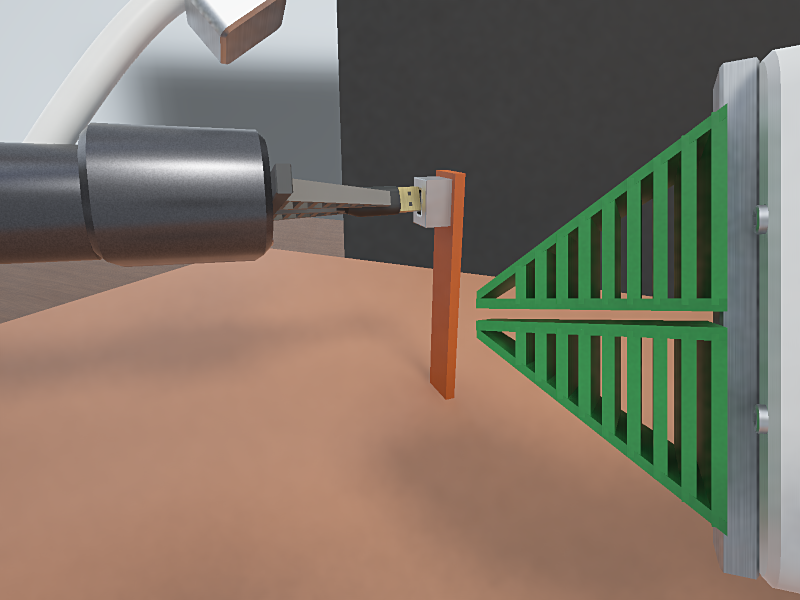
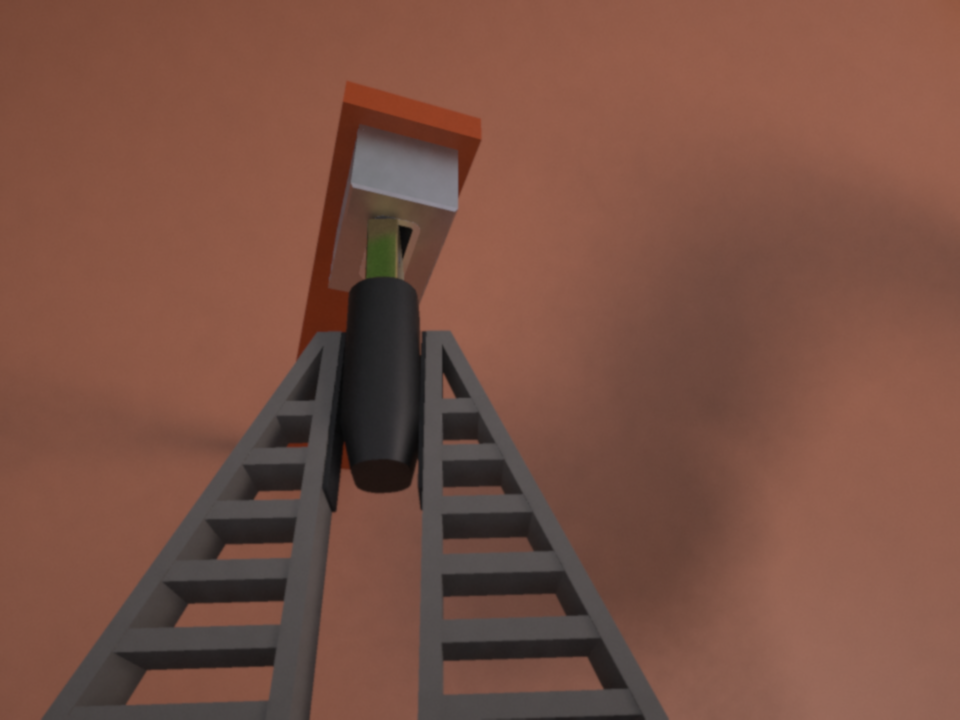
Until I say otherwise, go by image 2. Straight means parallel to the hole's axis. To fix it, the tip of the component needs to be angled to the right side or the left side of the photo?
It needs to be angled to the right side.

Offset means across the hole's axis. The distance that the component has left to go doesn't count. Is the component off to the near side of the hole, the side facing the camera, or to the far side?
near

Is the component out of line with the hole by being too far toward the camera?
Yes

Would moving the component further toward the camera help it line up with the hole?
No

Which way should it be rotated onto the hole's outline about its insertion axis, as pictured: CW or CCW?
CW

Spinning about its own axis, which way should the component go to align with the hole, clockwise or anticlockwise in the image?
It should go clockwise.

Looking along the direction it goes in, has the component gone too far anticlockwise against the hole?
Yes
